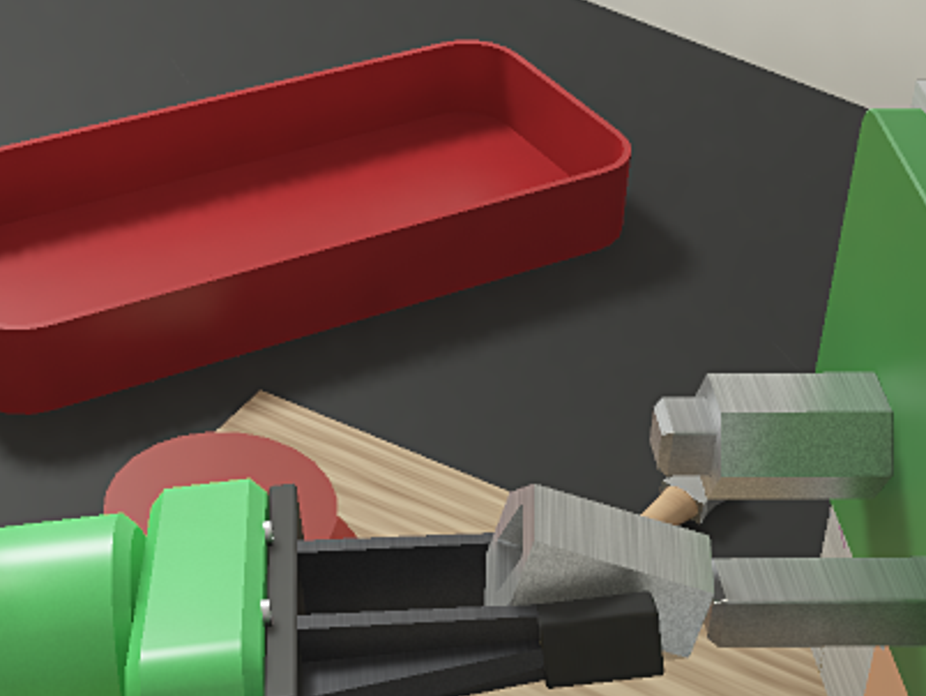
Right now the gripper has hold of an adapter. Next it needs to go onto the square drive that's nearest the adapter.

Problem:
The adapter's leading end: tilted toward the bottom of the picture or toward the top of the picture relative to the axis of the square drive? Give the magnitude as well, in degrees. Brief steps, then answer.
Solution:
Leading end at [685, 599]
30 mm back along its center line: [543, 557]
If it were straight, that would be at [532, 600]
The difference has a component of 42.3 px toward the top of the picture
At about 5.26 px/mm, that's 42.3 / 5.26 = 8.0 mm
Its back end leans asin(8.0 / 30) = 15° that way, so its leading end points toward the bottom of the picture
=> down, 15 degrees
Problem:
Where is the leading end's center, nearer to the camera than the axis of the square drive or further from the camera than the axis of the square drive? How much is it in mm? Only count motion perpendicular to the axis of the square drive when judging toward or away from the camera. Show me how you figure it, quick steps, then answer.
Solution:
Leading end at [685, 599], square drive at [705, 602]
Gap along the axis ≈ 4.4 mm
Pushed straight on, it lands at [707, 599]
Its miss has a component of 2.2 px nearer to the camera
Scale that way ≈ 1.22 px/mm
Offset = 2.2 / 1.22 = 1.8 mm
=> nearer, 1.8 mm
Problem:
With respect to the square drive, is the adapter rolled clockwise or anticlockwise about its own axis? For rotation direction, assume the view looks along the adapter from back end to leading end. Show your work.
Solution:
Across its leading end, its midline runs from [681, 546] to [689, 654]
Matched to the square drive, that would run from [675, 555] to [695, 646]
So it's rolled about 11° clockwise
=> clockwise
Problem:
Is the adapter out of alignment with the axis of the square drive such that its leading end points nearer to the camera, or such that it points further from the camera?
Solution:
further
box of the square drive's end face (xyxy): [696, 564, 714, 641]
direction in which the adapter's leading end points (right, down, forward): [0.94, 0.30, 0.14]
